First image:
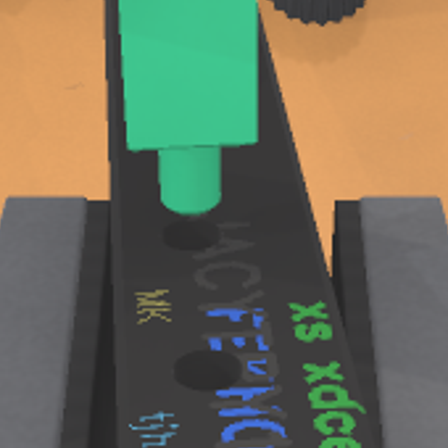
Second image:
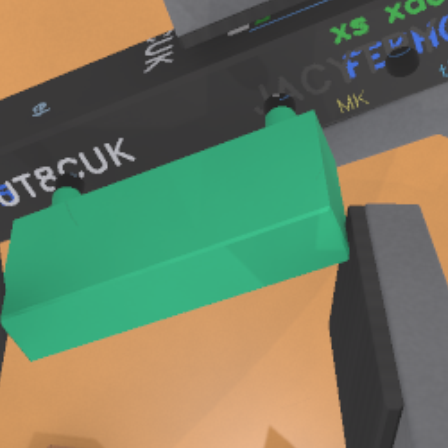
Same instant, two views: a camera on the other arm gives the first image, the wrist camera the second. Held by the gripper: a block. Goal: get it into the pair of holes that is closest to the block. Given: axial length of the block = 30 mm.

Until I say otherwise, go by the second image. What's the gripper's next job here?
It's lined up and straight, so push it straight in.
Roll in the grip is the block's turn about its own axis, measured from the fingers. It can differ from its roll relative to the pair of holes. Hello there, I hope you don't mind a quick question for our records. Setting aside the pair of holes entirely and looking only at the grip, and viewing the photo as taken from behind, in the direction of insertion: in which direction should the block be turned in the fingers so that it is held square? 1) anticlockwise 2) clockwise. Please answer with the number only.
2
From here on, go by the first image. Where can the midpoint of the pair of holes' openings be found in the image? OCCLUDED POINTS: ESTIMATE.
(179,135)
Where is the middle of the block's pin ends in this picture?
(178,106)
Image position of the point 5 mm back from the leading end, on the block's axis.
(176,55)
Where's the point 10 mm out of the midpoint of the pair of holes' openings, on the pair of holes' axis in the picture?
(175,33)
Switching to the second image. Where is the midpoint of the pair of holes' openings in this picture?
(171,148)
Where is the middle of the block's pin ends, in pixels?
(170,158)
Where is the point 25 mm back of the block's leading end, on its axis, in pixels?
(169,266)
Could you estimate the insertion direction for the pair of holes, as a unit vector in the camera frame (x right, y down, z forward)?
[0.01, -0.70, 0.72]
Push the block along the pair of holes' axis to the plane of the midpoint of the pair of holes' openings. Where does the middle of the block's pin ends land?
(170,147)
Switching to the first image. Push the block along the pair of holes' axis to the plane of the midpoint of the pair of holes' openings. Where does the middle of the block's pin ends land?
(179,135)
